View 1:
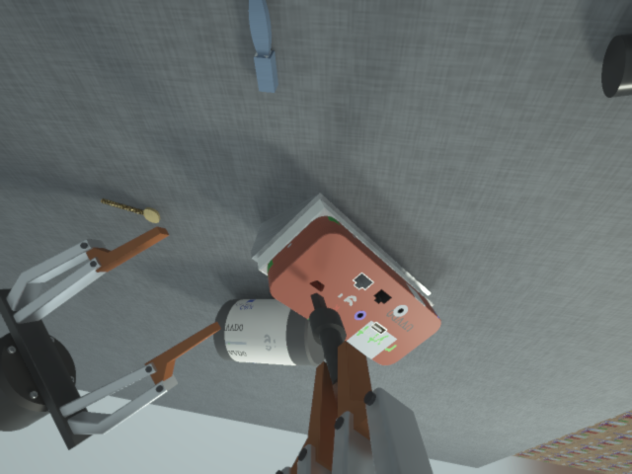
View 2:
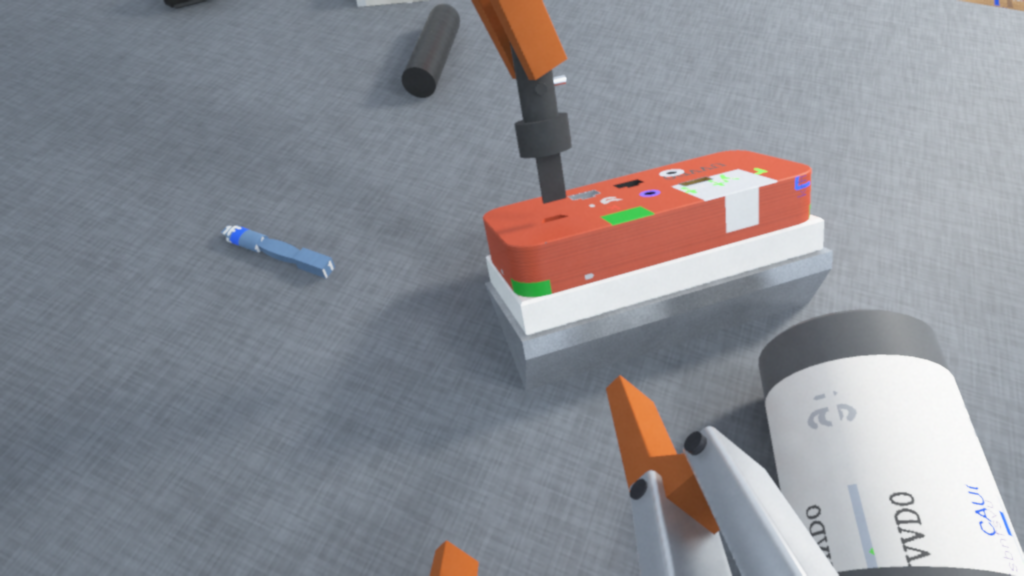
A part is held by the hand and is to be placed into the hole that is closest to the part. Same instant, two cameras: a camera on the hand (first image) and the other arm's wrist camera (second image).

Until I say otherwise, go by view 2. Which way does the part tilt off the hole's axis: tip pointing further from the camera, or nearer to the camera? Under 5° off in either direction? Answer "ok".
ok

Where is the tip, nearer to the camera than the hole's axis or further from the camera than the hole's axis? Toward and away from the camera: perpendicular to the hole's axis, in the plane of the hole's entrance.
Nearer

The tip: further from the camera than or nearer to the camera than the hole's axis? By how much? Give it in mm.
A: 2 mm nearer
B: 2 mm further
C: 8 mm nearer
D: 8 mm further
A

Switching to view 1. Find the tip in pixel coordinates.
(318, 296)

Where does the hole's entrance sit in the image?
(318, 285)

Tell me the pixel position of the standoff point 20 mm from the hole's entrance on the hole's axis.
(325, 307)

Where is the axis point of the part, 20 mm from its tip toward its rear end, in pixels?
(325, 320)

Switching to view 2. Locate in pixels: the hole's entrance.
(553, 218)

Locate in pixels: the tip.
(553, 200)

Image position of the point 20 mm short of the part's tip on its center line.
(545, 148)

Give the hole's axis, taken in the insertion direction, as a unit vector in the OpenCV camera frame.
[0.17, 0.90, 0.40]

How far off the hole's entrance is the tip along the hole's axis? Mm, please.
8 mm

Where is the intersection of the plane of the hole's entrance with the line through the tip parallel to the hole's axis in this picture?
(556, 219)

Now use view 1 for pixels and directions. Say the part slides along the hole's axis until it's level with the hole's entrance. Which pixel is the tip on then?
(315, 288)
